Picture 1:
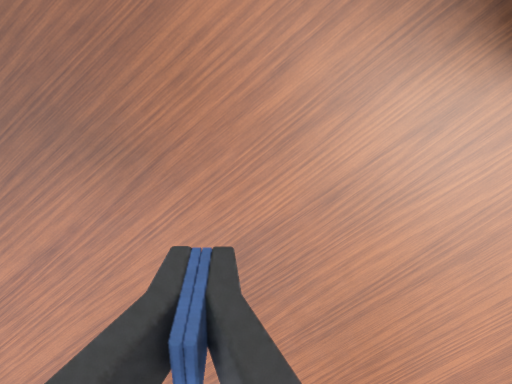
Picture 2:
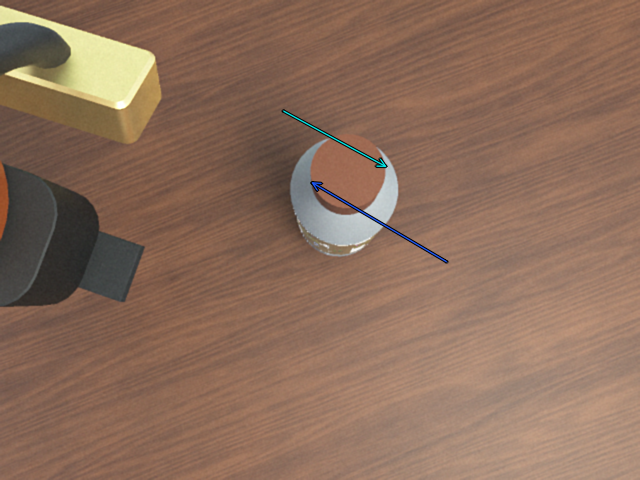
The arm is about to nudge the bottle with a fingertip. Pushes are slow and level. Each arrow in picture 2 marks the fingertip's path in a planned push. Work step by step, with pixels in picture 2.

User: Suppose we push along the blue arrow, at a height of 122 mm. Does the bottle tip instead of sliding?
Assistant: Center of mass: [341, 201]
Path: [446, 261] to [312, 182]
The push is 122 mm up, and the edge of the base is 23 mm past the center of mass.
Tipping takes table friction over about 0.2, and most tables have more.
Answer: Yes.
